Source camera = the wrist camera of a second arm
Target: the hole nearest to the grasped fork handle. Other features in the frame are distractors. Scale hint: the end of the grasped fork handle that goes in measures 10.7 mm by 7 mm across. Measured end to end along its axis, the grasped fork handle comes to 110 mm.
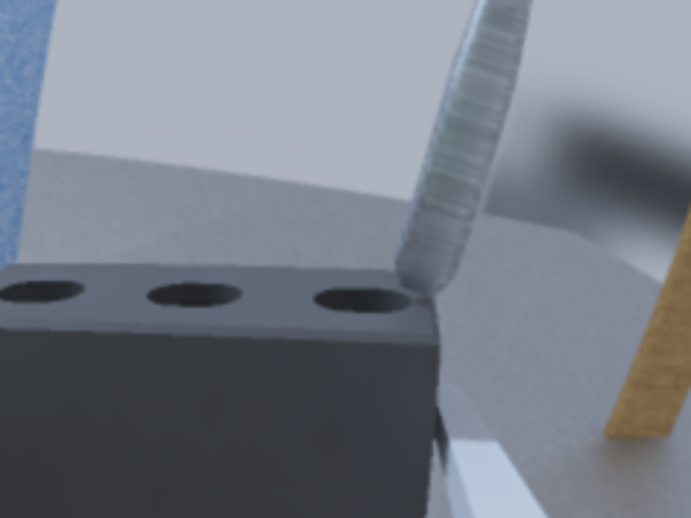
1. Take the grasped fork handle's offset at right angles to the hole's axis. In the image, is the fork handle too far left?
No

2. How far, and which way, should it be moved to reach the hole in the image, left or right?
8.9 mm left

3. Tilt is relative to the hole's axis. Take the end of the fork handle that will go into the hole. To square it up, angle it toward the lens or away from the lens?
Away from the lens

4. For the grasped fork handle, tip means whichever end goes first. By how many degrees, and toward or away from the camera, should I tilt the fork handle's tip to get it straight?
4 degrees, away from the camera.

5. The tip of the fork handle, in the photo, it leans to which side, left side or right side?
left
